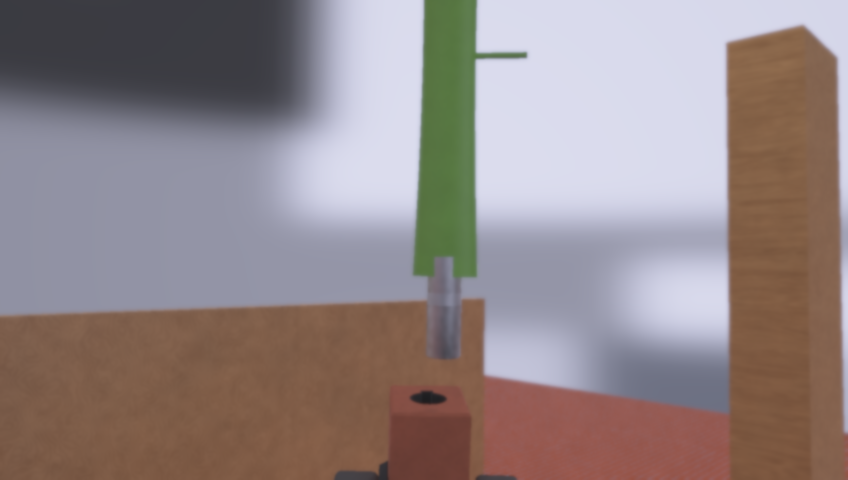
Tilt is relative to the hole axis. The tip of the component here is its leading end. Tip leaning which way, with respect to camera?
Toward the camera.
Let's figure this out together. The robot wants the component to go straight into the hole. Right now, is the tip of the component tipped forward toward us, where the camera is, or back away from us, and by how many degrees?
Forward toward us, 5 degrees.
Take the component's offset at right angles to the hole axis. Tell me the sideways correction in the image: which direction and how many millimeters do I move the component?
Left, 2.1 mm
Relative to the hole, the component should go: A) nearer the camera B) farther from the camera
B
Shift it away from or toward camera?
Away
